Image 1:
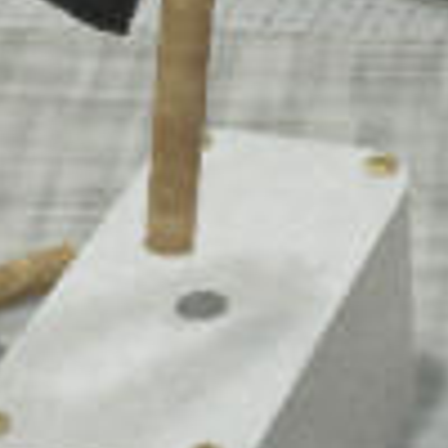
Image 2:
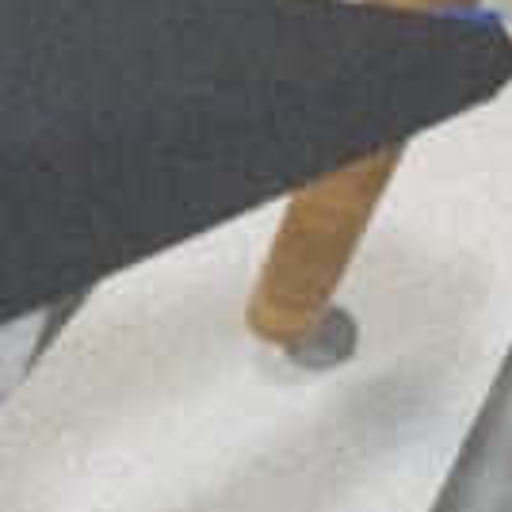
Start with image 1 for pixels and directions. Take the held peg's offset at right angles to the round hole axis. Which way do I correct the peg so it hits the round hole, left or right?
right

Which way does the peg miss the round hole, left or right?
left

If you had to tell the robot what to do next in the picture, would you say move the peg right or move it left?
I'd say move it right.

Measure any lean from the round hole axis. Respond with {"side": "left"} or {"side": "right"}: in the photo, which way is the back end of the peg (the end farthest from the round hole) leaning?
{"side": "right"}

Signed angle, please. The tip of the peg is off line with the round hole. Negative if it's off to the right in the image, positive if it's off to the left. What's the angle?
8°

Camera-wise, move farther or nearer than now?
Farther

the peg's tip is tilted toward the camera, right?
yes

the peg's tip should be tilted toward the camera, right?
no
